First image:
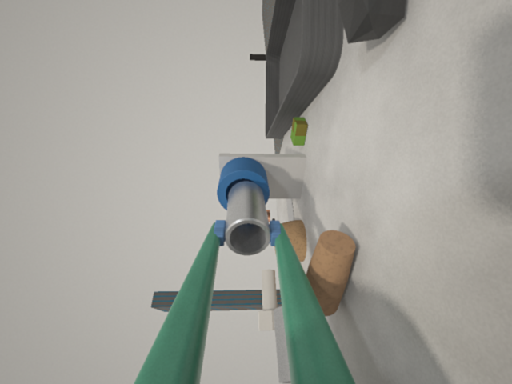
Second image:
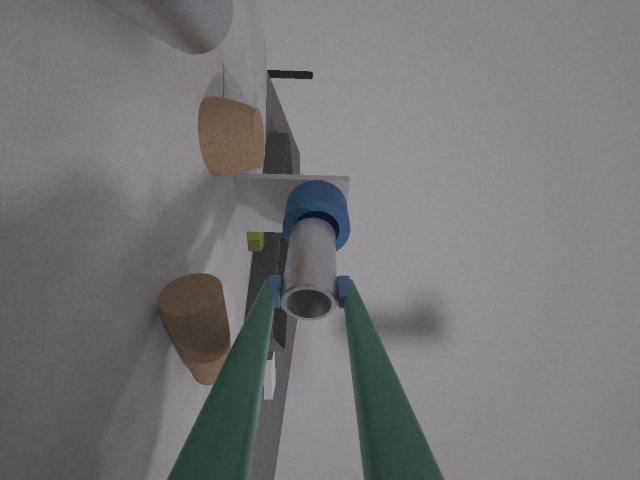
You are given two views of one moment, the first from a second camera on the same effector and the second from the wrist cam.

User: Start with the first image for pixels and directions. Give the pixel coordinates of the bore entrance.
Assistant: (243, 194)
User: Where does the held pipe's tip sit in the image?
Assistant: (246, 197)
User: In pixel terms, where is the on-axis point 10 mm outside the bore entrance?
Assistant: (243, 201)
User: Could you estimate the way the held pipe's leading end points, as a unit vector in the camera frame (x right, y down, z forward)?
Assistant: [-0.06, -0.45, 0.89]
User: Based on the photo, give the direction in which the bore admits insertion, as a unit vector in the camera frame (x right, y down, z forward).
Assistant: [-0.04, -0.50, 0.86]
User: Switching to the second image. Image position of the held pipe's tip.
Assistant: (312, 236)
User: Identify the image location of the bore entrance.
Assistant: (316, 230)
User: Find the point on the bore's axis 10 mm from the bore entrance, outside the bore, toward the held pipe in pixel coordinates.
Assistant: (316, 240)
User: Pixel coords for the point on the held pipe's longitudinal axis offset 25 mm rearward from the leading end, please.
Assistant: (311, 264)
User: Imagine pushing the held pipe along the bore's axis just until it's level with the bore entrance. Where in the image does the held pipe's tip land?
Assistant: (313, 231)
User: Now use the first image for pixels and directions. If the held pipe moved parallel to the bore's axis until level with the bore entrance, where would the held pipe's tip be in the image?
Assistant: (245, 193)
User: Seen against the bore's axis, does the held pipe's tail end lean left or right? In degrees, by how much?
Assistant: 1 degree right
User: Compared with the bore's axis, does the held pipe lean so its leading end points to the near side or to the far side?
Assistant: Far side
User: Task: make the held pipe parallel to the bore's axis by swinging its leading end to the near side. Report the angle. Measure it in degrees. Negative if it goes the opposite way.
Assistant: 3
